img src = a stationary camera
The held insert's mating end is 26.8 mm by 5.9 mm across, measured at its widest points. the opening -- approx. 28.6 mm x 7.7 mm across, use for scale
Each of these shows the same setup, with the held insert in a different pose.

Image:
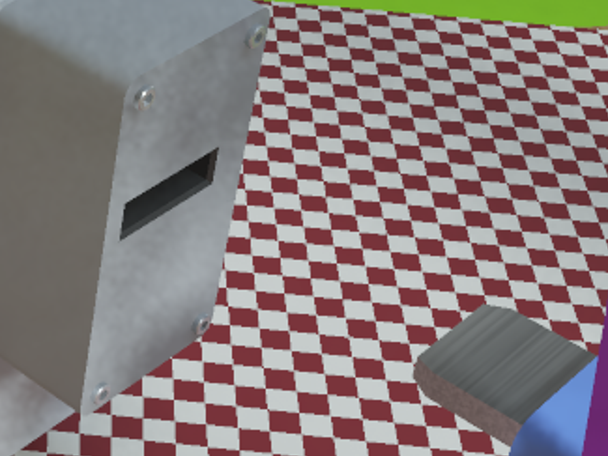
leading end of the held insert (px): (448, 339)

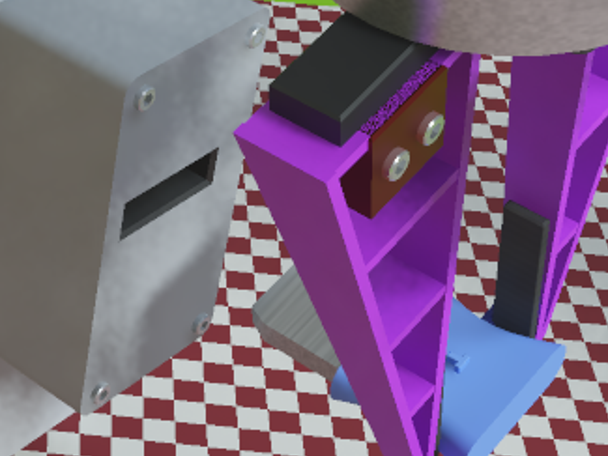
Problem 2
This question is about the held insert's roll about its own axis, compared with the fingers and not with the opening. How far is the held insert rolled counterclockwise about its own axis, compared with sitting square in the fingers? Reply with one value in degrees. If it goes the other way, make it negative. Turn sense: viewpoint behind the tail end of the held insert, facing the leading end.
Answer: -2
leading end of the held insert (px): (286, 279)

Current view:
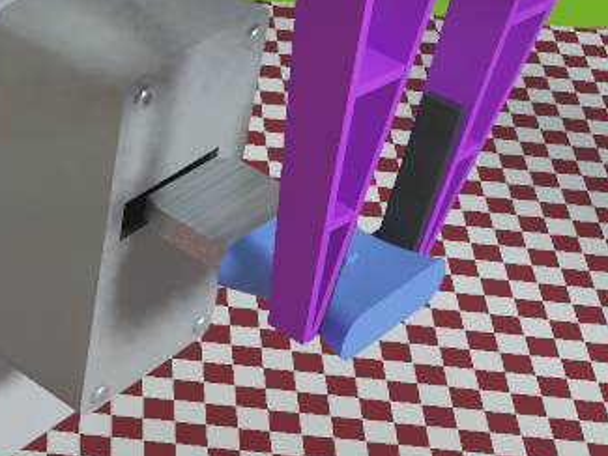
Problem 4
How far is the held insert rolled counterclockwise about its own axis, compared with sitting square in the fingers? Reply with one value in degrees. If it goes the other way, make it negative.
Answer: 6
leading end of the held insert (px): (180, 185)

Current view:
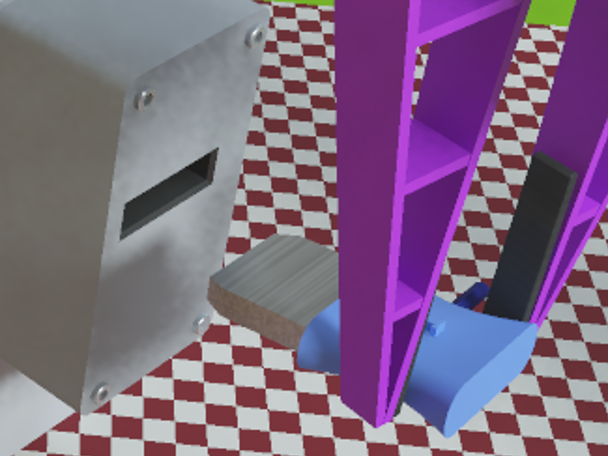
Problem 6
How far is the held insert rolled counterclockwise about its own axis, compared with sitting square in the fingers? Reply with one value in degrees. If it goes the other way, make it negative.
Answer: -4
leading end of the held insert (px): (240, 265)

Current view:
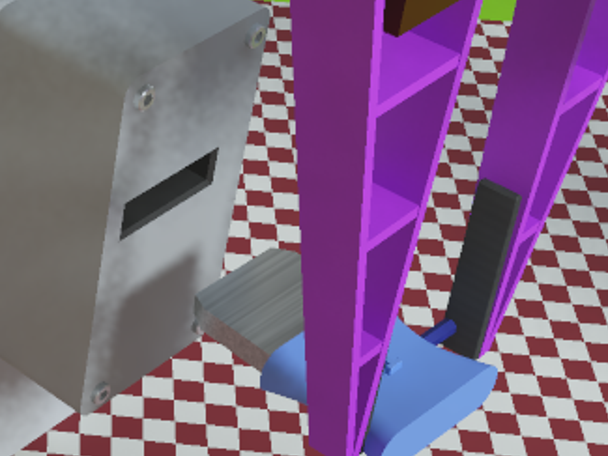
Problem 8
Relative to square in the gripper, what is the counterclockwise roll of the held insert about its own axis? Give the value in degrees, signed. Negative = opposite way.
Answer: 5
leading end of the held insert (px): (232, 279)

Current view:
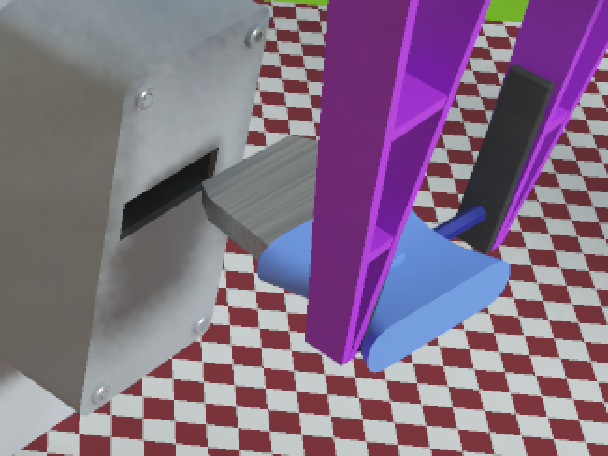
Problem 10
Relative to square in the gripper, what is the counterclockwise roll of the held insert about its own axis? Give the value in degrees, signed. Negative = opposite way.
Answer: 10
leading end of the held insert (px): (245, 167)

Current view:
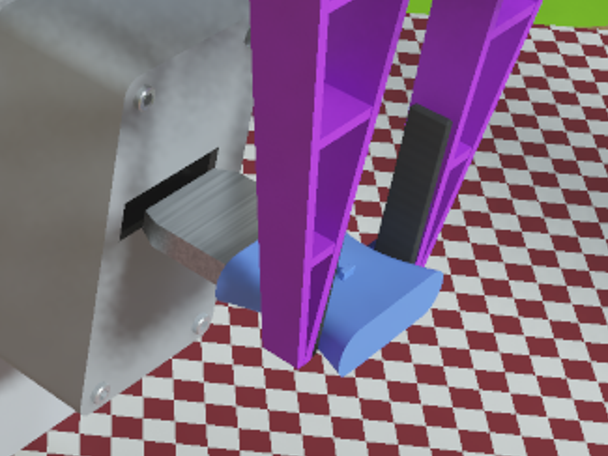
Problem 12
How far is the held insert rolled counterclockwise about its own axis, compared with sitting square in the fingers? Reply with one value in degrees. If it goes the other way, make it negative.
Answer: 0
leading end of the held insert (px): (178, 198)

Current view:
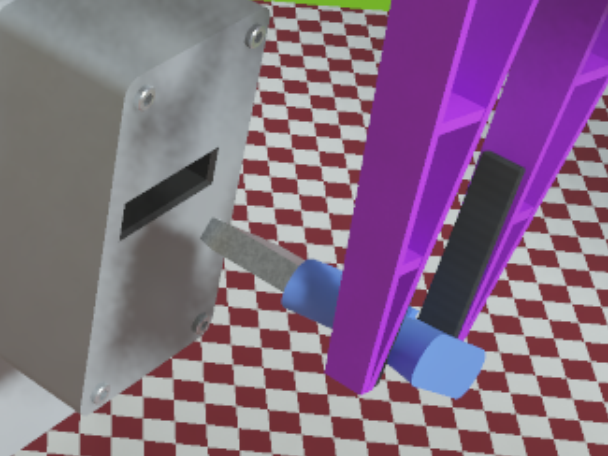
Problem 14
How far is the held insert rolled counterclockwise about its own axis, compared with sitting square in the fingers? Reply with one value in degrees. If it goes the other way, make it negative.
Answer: -25
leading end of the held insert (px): (228, 236)
